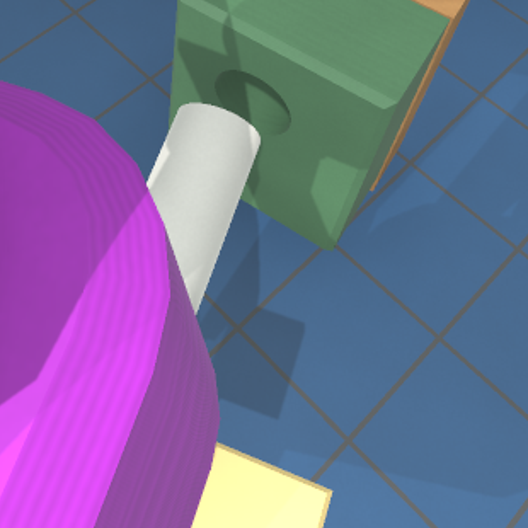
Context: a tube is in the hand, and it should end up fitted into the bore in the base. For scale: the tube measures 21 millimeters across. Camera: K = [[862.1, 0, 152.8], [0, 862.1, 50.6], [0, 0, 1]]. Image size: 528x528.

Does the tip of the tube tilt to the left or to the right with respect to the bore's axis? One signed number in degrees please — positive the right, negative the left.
-14

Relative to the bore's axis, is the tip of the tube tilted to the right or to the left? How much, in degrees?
14° left

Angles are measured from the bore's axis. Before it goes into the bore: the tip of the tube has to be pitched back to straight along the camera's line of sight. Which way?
Away from the lens

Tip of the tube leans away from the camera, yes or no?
No
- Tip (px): (218, 127)
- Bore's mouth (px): (252, 103)
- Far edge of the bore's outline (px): (238, 120)
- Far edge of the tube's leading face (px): (207, 140)
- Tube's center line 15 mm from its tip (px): (196, 182)
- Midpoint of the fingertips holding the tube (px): (76, 499)
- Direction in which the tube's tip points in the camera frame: [0.38, -0.81, 0.45]
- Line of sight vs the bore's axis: 58°

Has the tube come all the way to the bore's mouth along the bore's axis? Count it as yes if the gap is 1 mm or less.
No
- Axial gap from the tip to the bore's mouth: 10.6 mm
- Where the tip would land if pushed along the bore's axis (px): (241, 97)
